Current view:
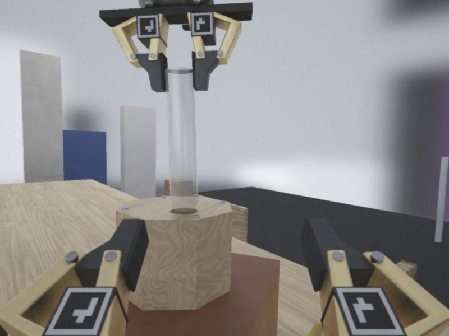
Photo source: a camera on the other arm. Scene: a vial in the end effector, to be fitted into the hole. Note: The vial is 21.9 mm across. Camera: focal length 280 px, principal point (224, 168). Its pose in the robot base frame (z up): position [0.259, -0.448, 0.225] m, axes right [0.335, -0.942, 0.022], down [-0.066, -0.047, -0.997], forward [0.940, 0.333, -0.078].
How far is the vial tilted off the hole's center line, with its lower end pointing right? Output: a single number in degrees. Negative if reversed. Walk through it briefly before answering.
Lower end at (184, 212)
50 mm back along its center line: (182, 150)
If it were straight, that would be at (185, 150)
The difference has a component of 3.1 px left
At about 1.27 px/mm, that's 3.1 / 1.27 = 2.4 mm
Its upper end leans asin(2.4 / 50) = 3° that way, so its lower end points right
Answer: 3

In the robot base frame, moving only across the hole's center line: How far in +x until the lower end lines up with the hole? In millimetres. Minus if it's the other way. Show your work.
Move right ≈ -0.8 mm, along [0.46, -0.89, 0.00]
Move away from the camera ≈ 5.8 mm, along [0.89, 0.46, 0.00]
x: -0.8 × 0.46 + 5.8 × 0.89 = 4.8 mm
Answer: 4.8

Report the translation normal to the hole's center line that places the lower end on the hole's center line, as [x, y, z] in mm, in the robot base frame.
[4.8, 3.4, 0.0]

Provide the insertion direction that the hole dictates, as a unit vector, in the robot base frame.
[0.00, 0.00, -1.00]
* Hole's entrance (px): (184, 211)
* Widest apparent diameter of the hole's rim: 28 px
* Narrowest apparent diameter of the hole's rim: 6 px
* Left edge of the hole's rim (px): (170, 211)
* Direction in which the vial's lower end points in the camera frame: [0.03, 1.00, 0.09]
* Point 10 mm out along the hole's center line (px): (184, 199)
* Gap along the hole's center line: 0.3 mm
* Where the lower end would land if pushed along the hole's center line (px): (184, 212)
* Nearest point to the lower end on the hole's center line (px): (184, 210)
